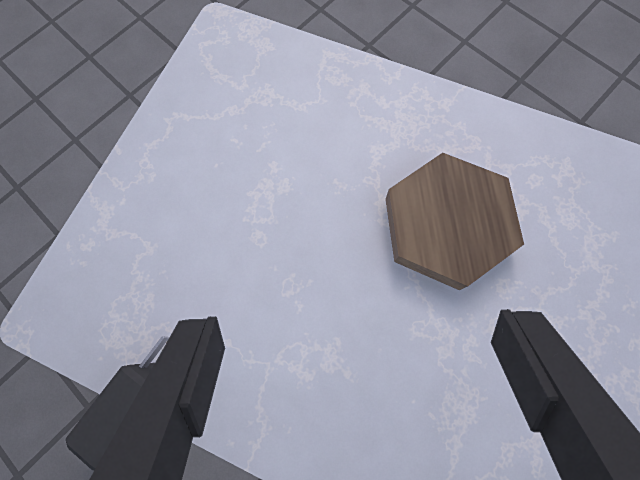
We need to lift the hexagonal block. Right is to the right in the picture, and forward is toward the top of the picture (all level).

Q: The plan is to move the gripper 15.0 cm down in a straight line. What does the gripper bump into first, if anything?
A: The table
